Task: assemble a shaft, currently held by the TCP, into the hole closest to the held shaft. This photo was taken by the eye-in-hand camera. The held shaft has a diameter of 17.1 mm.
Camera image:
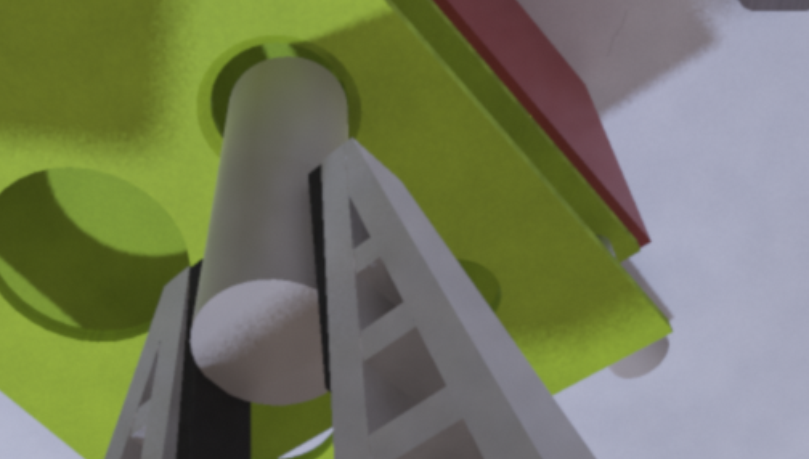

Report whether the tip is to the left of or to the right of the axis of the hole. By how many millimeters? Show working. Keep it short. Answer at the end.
Tip at [288, 109], hole at [278, 112]
Gap along the axis ≈ 0.6 mm
Pushed straight in, it lands at [288, 107]
Its miss has a component of 9.3 px to the right
Scale that way ≈ 6.86 px/mm
Offset = 9.3 / 6.86 = 1.4 mm
Answer: Right, 1.4 mm
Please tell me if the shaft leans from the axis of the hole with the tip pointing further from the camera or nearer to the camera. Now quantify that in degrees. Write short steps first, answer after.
Tip at [288, 109]
30 mm back along its center line: [280, 231]
If it were straight, that would be at [269, 223]
The difference has a component of 5.7 px further from the camera
At about 6.96 px/mm, that's 5.7 / 6.96 = 0.8 mm
Its rear end leans asin(0.8 / 30) = 2° that way, so its tip points nearer to the camera
Answer: Nearer, 2°
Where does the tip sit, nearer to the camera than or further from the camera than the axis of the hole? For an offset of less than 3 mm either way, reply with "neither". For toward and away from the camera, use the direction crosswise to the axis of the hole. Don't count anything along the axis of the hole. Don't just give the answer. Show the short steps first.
Tip at [288, 109], hole at [278, 112]
Gap along the axis ≈ 0.6 mm
Pushed straight in, it lands at [288, 107]
Its miss has a component of 5.9 px nearer to the camera
Scale that way ≈ 6.1 px/mm
Offset = 5.9 / 6.1 = 1.0 mm
Answer: neither
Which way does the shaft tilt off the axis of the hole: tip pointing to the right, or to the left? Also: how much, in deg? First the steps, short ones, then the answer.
Tip at [288, 109]
30 mm back along its center line: [280, 231]
If it were straight, that would be at [269, 223]
The difference has a component of 12.3 px to the right
At about 8.38 px/mm, that's 12.3 / 8.38 = 1.5 mm
Its rear end leans asin(1.5 / 30) = 3° that way, so its tip points to the left
Answer: Left, 3°
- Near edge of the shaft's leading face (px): [297, 57]
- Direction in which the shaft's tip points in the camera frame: [0.06, -0.53, 0.85]
